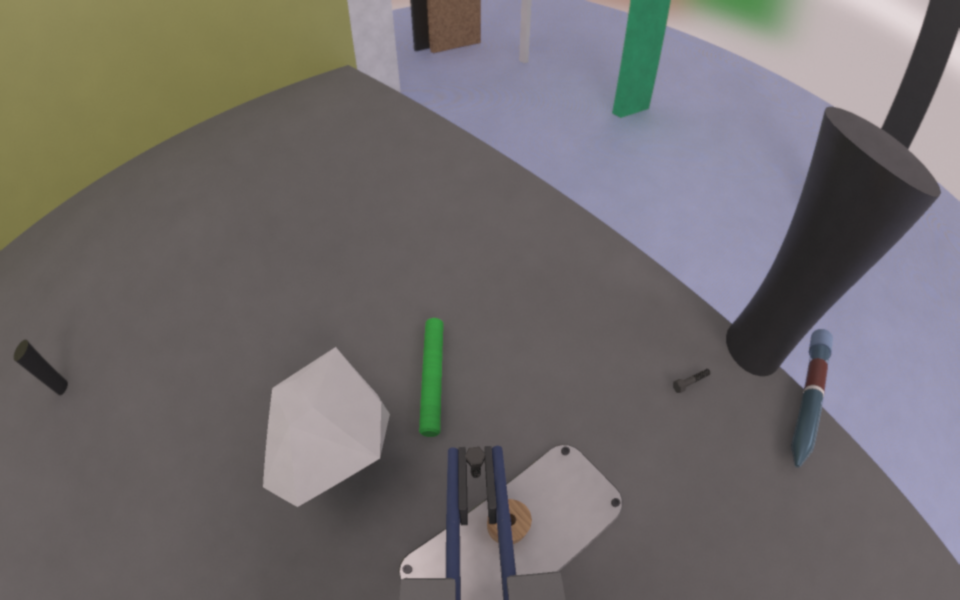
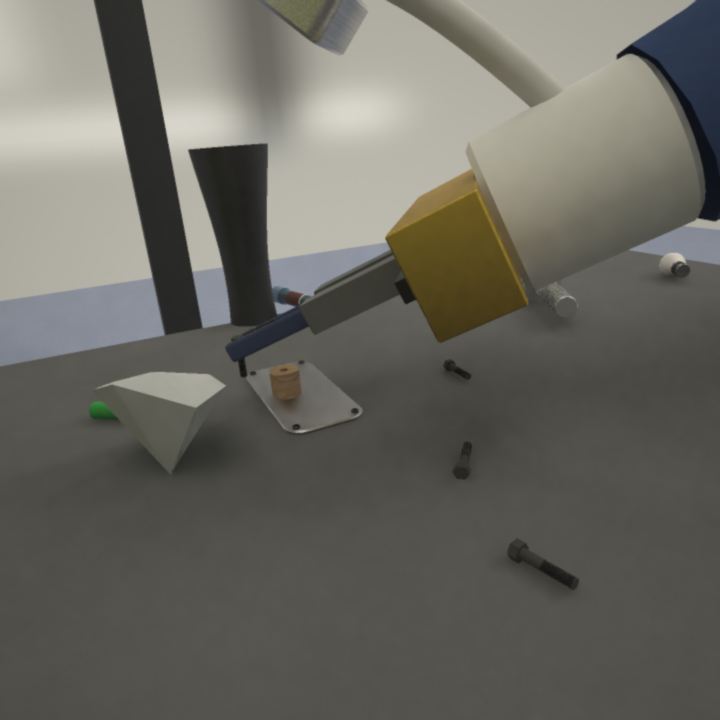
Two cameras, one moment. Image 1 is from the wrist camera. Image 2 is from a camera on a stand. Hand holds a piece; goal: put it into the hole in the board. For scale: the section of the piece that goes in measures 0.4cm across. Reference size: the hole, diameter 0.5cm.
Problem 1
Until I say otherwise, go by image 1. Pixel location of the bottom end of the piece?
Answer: [475, 473]
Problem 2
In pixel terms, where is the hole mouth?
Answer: [509, 519]
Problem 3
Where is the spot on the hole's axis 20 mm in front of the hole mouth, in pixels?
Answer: [513, 509]
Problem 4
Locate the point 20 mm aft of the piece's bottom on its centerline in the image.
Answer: [475, 457]
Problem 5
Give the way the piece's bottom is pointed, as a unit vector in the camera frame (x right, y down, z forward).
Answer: [0.00, 0.64, 0.77]
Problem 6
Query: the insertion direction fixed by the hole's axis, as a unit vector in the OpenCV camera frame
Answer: [0.00, 0.64, 0.77]
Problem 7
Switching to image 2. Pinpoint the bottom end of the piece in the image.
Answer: [243, 376]
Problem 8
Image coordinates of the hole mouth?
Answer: [284, 369]
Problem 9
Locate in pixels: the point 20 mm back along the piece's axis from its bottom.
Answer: [238, 341]
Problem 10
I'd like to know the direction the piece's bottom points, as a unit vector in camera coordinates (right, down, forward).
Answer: [0.07, 0.93, 0.36]
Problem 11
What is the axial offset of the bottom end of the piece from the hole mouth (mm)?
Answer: 1 mm
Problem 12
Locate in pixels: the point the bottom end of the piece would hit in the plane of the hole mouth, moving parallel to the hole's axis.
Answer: [244, 378]
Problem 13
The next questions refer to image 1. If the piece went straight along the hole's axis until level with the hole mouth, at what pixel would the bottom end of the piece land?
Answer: [475, 474]
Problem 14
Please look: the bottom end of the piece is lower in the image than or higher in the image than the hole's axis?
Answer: higher
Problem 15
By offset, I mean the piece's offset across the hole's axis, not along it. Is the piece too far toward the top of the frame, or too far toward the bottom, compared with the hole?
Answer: Too far toward the top
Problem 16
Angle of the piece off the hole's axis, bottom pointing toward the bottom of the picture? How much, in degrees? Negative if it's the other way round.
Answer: 0
